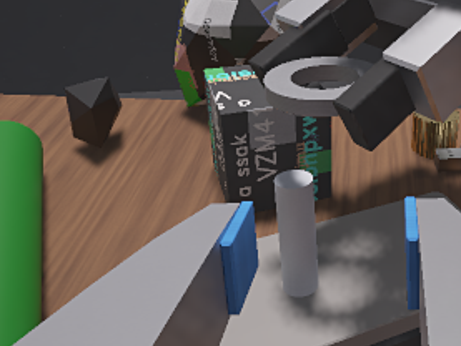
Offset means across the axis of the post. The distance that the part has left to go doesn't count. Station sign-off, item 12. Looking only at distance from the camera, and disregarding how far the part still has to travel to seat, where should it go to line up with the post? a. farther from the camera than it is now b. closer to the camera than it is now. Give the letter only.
b
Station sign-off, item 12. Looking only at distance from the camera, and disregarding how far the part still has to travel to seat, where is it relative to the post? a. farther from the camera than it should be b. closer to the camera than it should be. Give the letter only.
a
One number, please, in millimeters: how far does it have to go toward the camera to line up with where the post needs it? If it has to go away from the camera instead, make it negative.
+6.5 mm
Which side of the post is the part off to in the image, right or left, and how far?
Right, 10.3 mm
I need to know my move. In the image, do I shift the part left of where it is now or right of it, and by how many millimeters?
Left of it, 10.3 mm
